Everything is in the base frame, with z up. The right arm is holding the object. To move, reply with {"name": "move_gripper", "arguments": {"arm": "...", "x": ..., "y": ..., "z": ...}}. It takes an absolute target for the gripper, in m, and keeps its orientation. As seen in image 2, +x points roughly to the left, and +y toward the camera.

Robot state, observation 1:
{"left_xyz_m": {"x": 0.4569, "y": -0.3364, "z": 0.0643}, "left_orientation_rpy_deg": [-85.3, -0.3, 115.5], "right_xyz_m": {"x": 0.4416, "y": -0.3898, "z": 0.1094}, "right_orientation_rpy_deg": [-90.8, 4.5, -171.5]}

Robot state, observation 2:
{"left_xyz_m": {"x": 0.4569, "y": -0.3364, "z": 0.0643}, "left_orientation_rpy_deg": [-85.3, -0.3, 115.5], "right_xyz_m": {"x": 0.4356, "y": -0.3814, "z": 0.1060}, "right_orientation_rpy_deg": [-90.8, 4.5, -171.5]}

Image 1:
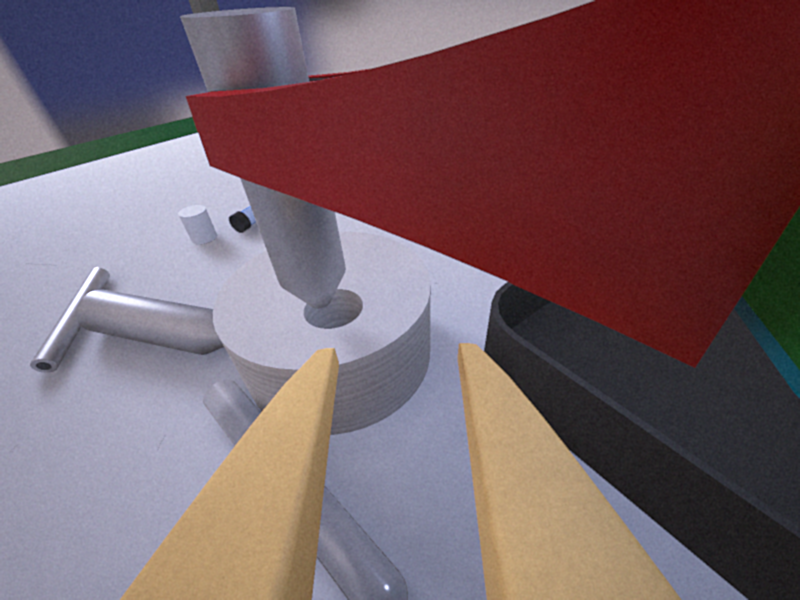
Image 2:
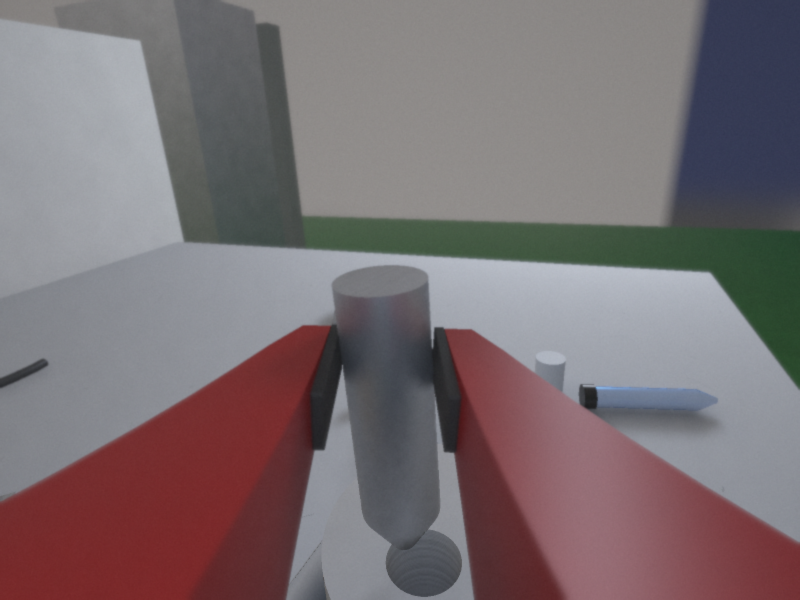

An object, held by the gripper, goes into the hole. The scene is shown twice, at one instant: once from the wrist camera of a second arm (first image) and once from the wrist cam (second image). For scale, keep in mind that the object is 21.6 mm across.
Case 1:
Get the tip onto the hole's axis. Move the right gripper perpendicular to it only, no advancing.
{"name": "move_gripper", "arguments": {"arm": "right", "x": 0.4303, "y": -0.3811, "z": 0.1060}}

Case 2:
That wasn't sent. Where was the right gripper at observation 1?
{"x": 0.4416, "y": -0.3898, "z": 0.1094}
